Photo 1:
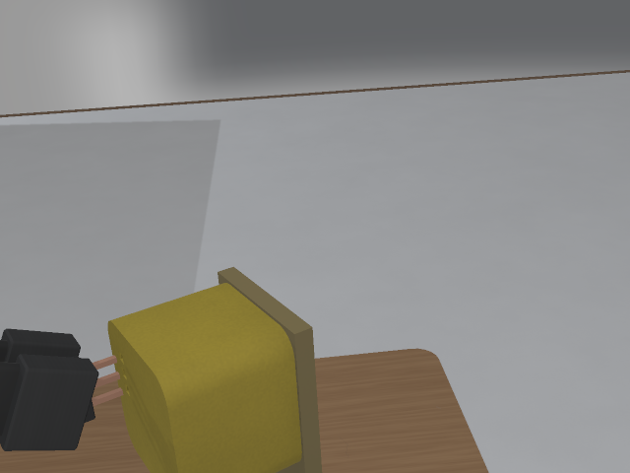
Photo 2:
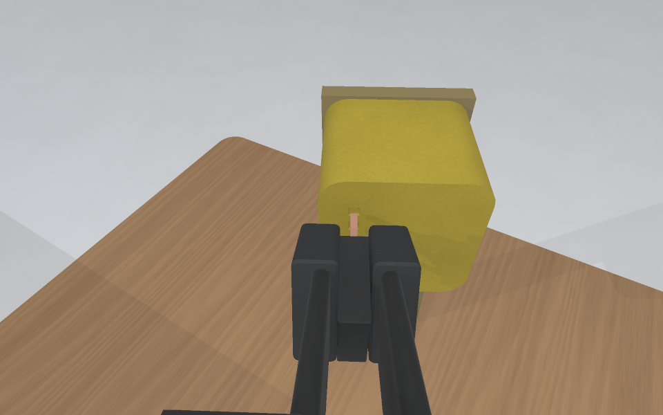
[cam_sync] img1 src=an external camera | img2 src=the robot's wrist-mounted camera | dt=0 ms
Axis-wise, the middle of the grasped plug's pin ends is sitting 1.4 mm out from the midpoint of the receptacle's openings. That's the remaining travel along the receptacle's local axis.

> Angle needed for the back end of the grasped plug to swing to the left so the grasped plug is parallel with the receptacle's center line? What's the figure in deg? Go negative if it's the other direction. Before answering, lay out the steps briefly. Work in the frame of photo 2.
Leading end at (353, 230)
20 mm back along its center line: (353, 302)
If it were straight, that would be at (353, 302)
The difference has a component of 0.0 px to the left
At about 4.8 px/mm, that's 0.0 / 4.8 = 0.0 mm
Its back end leans asin(0.0 / 20) = 0° that way
Answer: 0
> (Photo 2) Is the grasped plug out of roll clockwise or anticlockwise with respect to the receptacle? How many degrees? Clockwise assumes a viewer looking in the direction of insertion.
0°
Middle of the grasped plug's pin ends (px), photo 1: (119, 375)
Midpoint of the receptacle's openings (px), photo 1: (124, 373)
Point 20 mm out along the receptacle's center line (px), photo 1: (47, 401)
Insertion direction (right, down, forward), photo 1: [0.84, -0.27, 0.47]
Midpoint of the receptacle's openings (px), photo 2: (353, 225)
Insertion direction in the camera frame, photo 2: [0.03, -0.71, 0.70]
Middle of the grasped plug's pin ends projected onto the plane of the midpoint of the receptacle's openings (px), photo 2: (353, 225)
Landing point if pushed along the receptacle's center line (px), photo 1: (124, 373)
